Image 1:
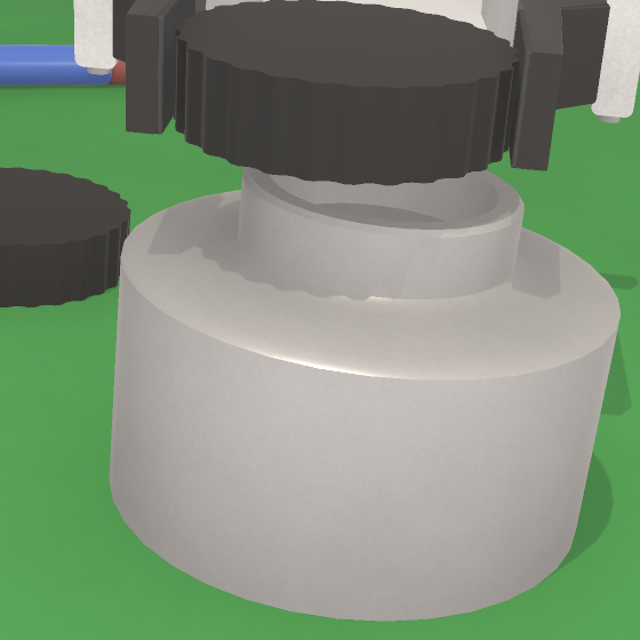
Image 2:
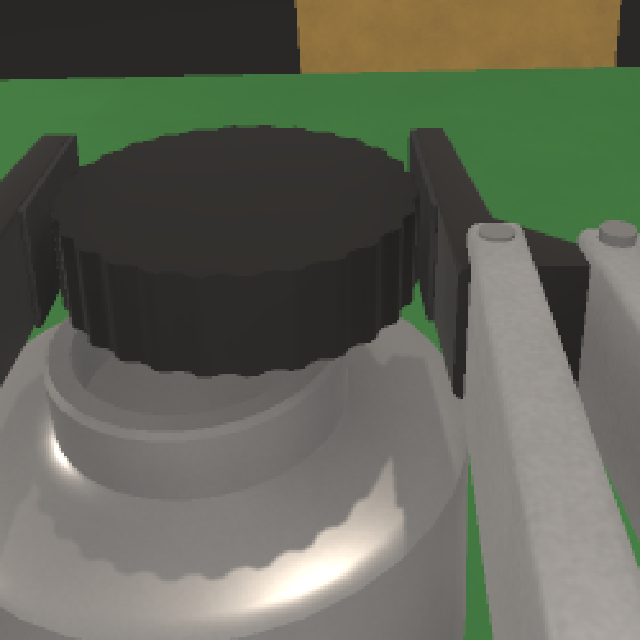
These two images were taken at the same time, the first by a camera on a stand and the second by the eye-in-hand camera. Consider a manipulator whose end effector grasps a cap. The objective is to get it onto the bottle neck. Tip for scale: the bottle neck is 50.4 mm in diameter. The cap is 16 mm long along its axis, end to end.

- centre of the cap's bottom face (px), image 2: (241, 273)
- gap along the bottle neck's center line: 9 mm
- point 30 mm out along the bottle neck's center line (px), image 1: (406, 12)
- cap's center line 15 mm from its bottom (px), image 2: (237, 190)
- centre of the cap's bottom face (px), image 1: (342, 128)
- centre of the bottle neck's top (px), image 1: (384, 181)
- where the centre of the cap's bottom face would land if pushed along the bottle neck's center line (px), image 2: (246, 320)
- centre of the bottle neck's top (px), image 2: (195, 332)
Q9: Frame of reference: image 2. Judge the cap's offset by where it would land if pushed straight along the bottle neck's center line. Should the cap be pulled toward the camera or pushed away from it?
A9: pulled
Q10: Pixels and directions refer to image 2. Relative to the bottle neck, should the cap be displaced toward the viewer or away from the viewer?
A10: Toward the viewer
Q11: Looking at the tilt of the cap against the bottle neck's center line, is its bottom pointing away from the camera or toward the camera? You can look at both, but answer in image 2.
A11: toward
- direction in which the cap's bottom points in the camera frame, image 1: [-0.08, 0.90, 0.43]
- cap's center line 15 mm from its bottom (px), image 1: (348, 42)
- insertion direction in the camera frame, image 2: [0.06, 0.91, 0.40]
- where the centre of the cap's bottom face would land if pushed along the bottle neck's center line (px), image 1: (336, 180)
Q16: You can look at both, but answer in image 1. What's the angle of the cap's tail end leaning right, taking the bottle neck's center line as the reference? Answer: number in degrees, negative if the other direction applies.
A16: -2
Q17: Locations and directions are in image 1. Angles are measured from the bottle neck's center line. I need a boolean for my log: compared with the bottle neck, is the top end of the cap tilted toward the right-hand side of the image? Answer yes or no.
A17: no
